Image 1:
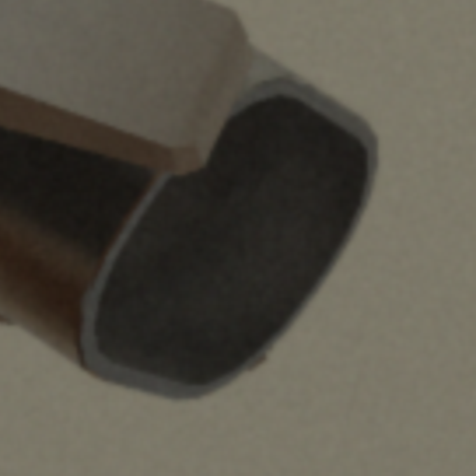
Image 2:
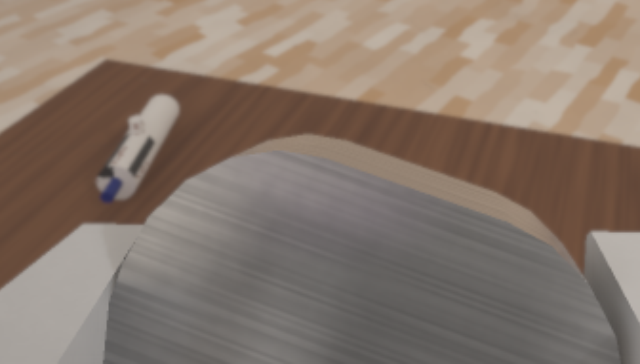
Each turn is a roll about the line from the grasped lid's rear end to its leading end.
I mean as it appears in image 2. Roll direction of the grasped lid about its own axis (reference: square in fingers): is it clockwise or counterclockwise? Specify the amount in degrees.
16.7° clockwise
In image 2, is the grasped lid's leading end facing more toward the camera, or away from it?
Away
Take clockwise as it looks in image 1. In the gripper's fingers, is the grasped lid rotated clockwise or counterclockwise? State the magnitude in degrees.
16.7° counterclockwise
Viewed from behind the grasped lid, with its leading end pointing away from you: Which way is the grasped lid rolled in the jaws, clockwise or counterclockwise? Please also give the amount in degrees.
16.7° clockwise
